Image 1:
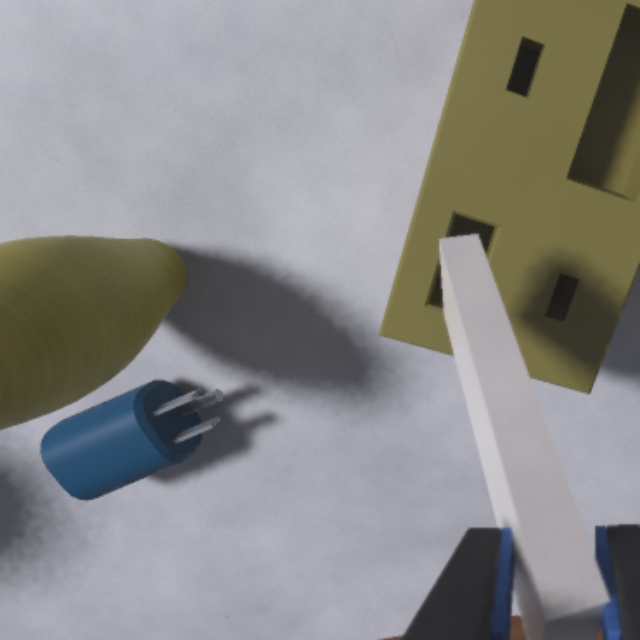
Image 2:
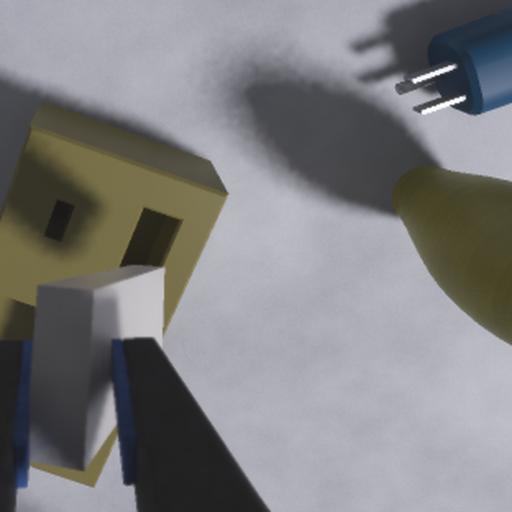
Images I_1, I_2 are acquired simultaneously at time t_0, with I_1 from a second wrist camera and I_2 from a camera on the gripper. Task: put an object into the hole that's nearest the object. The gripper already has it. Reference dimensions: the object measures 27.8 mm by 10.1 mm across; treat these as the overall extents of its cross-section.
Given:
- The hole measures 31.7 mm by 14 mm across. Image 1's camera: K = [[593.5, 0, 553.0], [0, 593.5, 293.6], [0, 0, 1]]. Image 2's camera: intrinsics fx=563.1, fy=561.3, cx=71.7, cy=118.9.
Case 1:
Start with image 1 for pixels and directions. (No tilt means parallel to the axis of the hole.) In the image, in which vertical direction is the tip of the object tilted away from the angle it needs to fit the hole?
Up
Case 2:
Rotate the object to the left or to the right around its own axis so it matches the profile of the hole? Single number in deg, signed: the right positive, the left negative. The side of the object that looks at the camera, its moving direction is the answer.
20
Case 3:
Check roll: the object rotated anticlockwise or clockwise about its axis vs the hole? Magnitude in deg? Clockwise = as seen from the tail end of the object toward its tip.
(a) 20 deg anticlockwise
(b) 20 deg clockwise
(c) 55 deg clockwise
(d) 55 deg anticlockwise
a
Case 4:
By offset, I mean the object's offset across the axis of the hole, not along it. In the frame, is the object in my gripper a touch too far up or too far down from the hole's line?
up
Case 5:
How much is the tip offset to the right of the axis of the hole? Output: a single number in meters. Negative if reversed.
0.0014
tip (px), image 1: [460, 276]
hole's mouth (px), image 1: [462, 267]
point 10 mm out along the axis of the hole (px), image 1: [460, 275]
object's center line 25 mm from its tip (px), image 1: [479, 342]
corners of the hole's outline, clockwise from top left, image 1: [455, 214], [497, 228], [469, 317], [427, 305]
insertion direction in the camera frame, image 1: [-0.09, -0.29, 0.95]
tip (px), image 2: [147, 310]
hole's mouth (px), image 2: [146, 251]
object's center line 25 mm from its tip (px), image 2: [133, 320]
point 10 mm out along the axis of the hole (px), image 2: [148, 264]
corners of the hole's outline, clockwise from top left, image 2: [144, 208], [180, 220], [148, 292], [113, 280]
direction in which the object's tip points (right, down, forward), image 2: [0.28, 0.21, 0.94]
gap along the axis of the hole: 0.0306 m
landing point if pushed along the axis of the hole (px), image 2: [142, 263]
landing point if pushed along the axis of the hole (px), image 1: [466, 252]
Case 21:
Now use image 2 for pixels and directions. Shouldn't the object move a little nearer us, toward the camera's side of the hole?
Yes
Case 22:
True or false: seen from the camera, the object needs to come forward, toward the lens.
True
